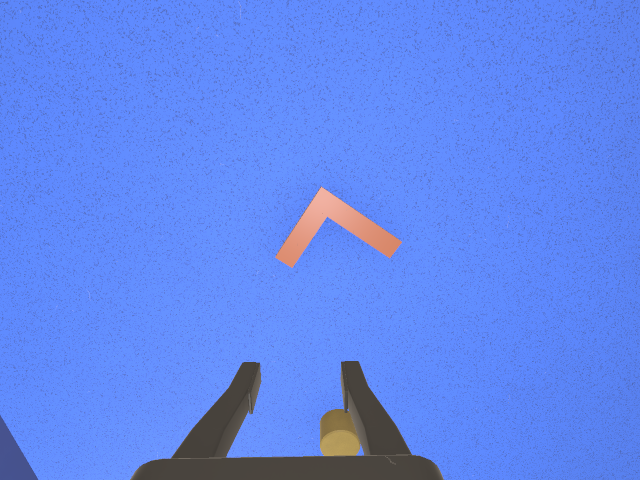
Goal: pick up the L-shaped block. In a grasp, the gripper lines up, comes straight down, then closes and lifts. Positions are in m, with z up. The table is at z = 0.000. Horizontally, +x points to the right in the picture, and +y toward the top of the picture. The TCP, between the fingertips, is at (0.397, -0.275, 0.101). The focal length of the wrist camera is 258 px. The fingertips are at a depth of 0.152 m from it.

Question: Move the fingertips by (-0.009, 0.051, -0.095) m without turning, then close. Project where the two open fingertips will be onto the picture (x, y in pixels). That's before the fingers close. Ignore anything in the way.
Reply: (269, 245) and (322, 245)

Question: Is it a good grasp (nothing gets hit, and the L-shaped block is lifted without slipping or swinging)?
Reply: Yes
